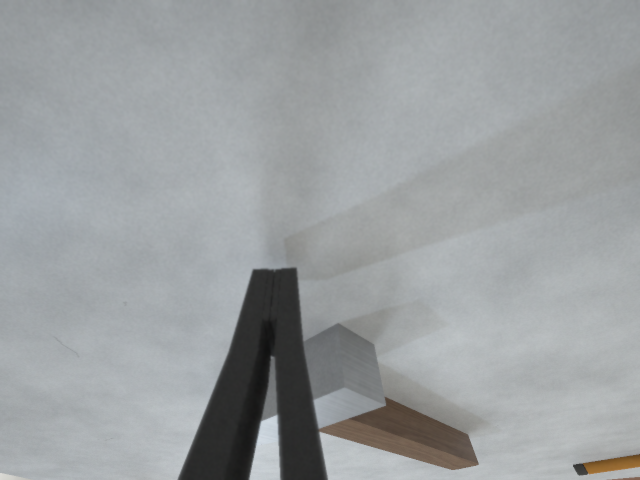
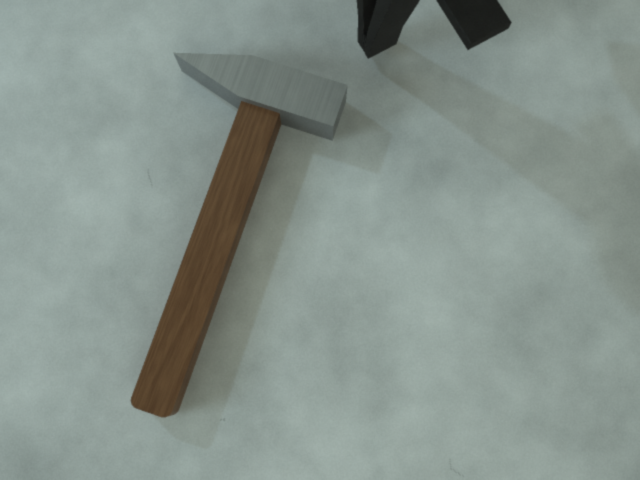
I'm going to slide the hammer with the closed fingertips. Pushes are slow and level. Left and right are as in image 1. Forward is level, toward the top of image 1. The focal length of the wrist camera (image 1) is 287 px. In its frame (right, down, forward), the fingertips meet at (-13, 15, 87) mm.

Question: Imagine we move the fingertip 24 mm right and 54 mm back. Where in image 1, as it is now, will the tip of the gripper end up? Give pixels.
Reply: (345, 368)

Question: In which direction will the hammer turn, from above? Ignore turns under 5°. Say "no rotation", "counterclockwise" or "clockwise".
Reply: clockwise
